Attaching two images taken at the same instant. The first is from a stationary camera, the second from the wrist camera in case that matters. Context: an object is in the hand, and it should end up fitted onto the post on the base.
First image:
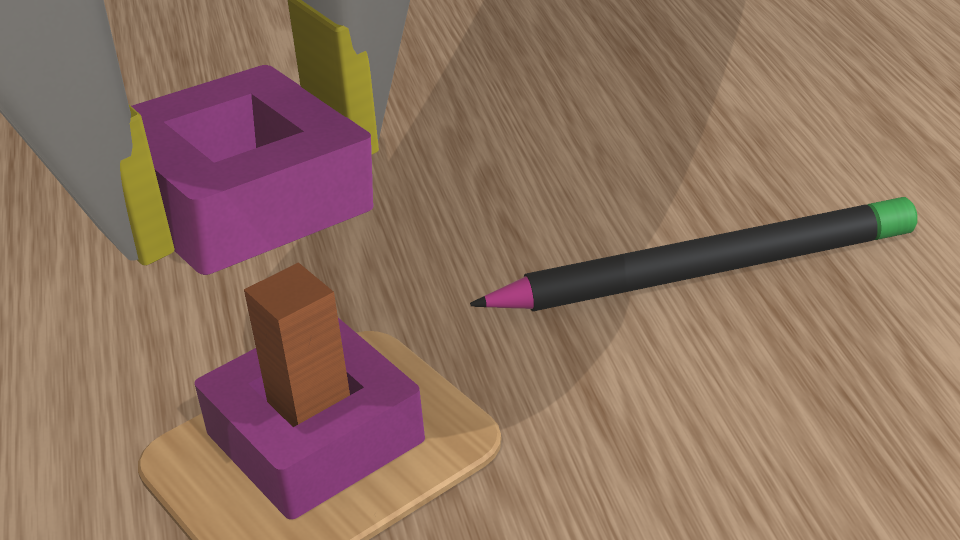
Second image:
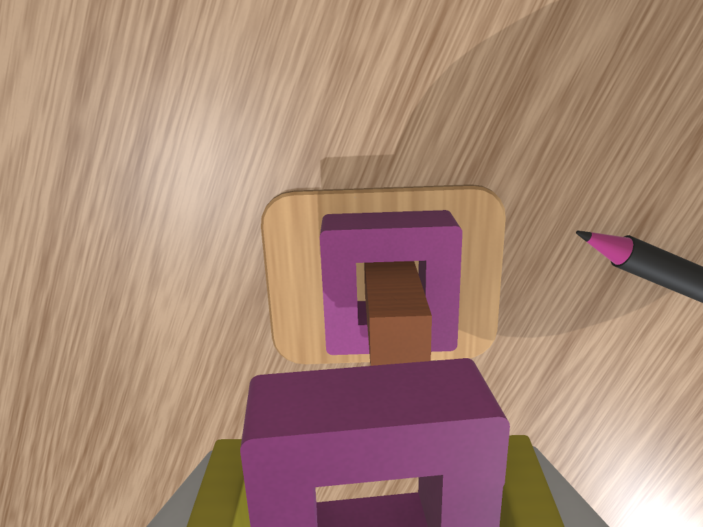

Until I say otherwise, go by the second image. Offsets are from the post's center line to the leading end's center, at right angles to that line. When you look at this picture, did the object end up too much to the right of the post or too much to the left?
left
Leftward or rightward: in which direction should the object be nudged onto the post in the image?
Rightward
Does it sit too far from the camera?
Yes.
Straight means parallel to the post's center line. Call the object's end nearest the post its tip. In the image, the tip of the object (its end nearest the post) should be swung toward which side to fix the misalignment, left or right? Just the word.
right
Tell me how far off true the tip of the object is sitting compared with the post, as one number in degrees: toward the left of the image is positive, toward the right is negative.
5.0°
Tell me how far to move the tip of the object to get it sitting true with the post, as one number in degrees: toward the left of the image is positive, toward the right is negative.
-5.0°
